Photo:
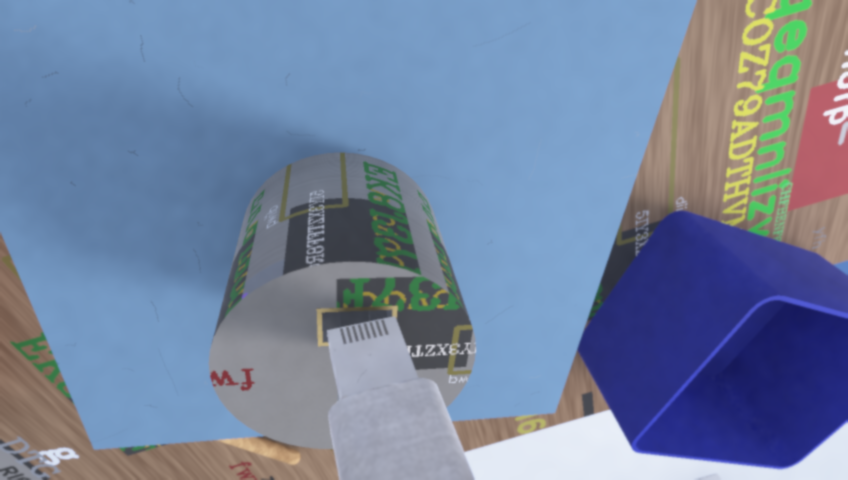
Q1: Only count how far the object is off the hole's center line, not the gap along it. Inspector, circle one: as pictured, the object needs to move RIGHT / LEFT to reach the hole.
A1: Left
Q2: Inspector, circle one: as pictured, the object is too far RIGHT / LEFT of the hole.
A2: Right
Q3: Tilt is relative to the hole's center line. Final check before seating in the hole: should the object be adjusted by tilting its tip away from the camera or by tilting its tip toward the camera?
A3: It should be adjusted by tilting its tip 4° away from the camera.
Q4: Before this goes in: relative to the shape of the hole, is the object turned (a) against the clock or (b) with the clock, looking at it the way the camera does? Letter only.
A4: a
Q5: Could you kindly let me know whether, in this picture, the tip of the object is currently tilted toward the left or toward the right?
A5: The tip is tilted toward the left.
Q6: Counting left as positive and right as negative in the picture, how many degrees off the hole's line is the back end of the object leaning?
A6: -9°
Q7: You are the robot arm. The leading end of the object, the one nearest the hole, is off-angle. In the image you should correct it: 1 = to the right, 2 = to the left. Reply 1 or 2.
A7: 1
